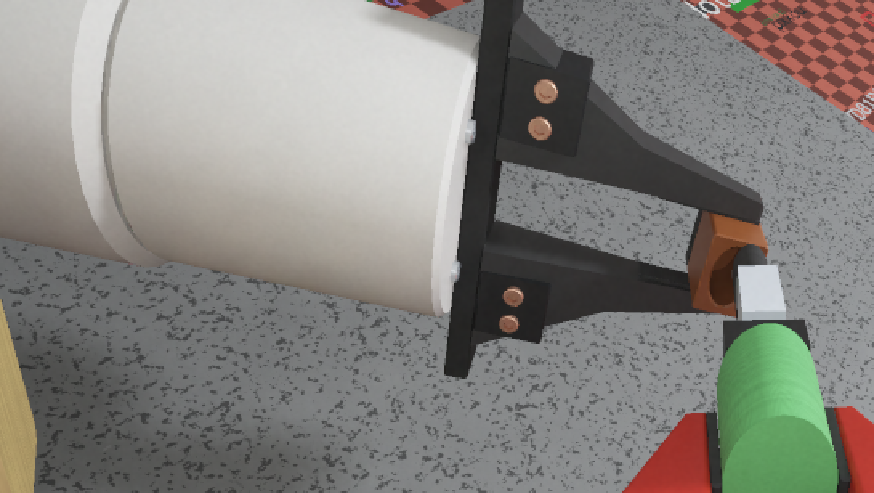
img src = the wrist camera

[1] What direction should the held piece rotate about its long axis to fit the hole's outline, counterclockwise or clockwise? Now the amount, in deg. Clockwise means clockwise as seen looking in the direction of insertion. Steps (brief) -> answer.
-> Across its tip, its midline runs from (733, 272) to (766, 271)
Matched to the hole, that would run from (733, 267) to (766, 276)
So it's rolled about 17° counterclockwise
Answer: clockwise, 17 degrees
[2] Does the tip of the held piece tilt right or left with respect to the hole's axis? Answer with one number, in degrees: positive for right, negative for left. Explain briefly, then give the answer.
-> Tip at (750, 272)
50 mm back along its center line: (766, 390)
If it were straight, that would be at (782, 389)
The difference has a component of 15.6 px left
At about 5.12 px/mm, that's 15.6 / 5.12 = 3.0 mm
Its tail end leans asin(3.0 / 50) = 3° that way, so its tip points right
Answer: 3
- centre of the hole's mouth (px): (729, 278)
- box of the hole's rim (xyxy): [709, 249, 750, 306]
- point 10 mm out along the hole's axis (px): (734, 298)
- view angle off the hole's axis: 28 degrees
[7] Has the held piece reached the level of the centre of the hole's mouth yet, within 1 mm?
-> yes
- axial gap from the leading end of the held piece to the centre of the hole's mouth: 0.4 mm
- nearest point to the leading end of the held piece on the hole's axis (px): (730, 279)
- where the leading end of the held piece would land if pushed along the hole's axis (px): (749, 271)
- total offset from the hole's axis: 5.2 mm
